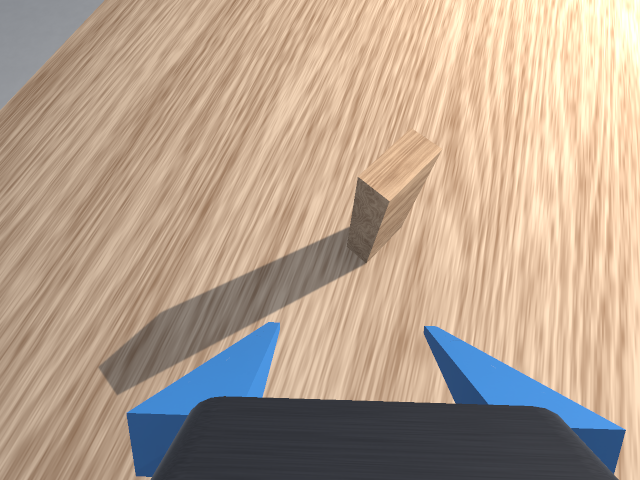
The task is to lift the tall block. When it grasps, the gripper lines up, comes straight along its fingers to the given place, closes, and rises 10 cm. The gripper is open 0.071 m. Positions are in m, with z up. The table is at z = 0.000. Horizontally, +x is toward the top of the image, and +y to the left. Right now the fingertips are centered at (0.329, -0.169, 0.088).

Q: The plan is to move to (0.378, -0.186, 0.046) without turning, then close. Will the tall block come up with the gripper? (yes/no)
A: no

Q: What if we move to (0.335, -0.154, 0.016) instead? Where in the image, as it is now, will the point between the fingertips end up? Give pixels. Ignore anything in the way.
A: (323, 330)

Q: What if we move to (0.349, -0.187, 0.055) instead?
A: (375, 300)

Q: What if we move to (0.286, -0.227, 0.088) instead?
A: (489, 428)

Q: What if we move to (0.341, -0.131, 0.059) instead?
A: (283, 312)
